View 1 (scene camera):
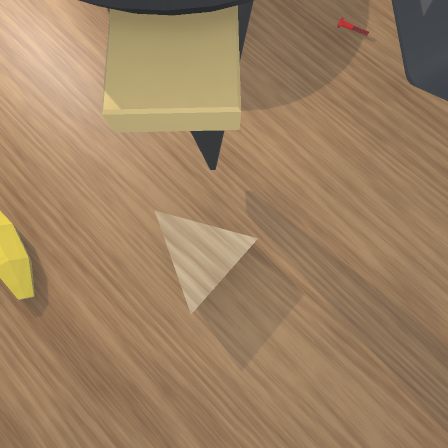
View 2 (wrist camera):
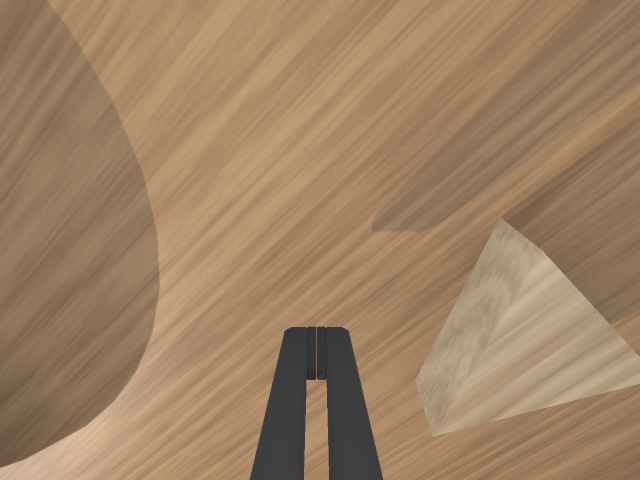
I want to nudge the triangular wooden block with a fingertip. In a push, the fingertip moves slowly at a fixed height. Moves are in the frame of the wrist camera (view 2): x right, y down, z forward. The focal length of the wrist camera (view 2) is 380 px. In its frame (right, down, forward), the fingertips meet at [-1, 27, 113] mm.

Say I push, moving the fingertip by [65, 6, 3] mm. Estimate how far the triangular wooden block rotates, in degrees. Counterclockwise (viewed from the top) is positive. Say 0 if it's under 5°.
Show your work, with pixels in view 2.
The push goes from [316, 331] to [527, 348].
In view 2, it goes mostly right.
The center of mass is at [521, 336]. Projected to the push's height, it's at [533, 352].
The push's line passes through the center of mass.
Pushing right, through the center of mass, slides it with almost no turn.
Answer: 0

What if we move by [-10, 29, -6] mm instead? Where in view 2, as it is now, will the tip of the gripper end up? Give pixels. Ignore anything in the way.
[279, 439]

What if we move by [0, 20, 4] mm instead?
[316, 391]

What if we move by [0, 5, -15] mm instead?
[316, 363]
